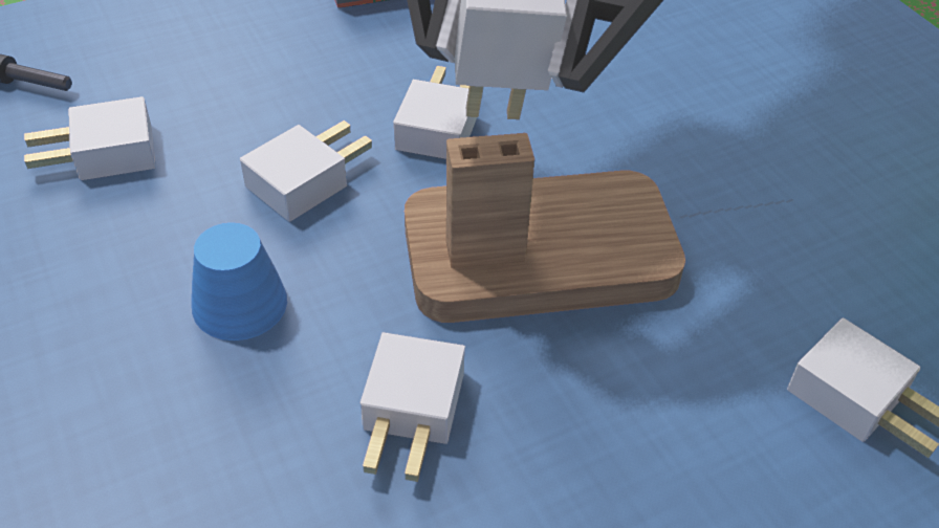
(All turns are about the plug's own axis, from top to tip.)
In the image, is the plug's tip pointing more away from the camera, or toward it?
away

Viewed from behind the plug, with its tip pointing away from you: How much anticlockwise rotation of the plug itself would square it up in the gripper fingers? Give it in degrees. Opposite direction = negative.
-21

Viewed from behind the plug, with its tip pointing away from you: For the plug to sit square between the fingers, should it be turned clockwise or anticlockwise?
clockwise
